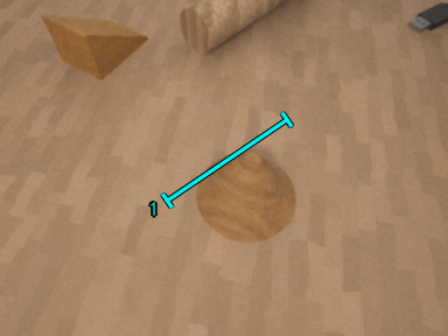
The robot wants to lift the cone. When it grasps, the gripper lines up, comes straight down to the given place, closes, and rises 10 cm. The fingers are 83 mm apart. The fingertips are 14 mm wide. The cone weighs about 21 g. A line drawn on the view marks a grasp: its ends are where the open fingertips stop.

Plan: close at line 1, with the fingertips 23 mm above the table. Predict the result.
It slips out of the fingers as they lift.
